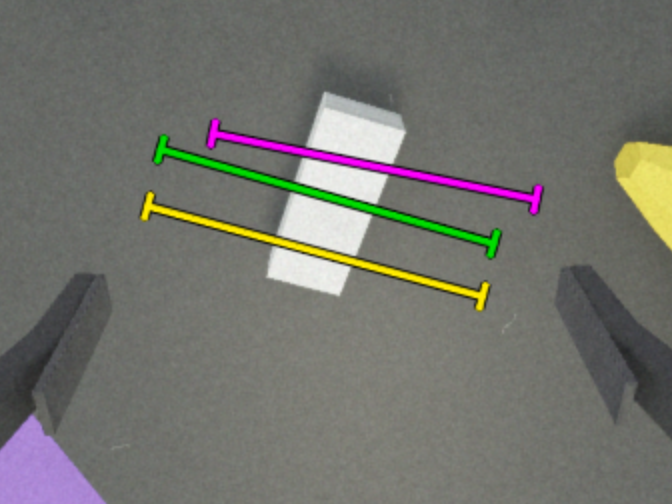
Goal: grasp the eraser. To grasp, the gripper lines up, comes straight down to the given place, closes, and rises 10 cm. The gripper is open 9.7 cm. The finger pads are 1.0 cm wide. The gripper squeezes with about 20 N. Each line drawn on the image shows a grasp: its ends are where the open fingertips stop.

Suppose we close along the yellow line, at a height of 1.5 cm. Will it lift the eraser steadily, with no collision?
No
